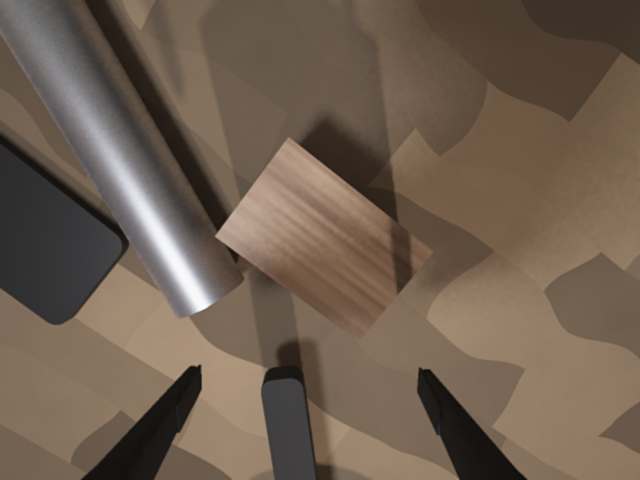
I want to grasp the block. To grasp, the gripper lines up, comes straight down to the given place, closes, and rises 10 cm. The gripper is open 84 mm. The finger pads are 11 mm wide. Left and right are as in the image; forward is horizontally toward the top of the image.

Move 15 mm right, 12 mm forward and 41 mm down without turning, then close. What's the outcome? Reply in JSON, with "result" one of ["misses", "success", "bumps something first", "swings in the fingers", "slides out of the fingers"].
{"result": "slides out of the fingers"}

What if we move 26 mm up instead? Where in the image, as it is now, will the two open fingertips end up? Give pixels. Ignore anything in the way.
(179, 418) and (438, 421)

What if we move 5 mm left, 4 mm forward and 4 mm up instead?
(185, 370) and (407, 373)

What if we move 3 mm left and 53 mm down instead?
(224, 324) and (385, 326)

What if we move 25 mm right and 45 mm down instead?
(276, 330) and (443, 332)
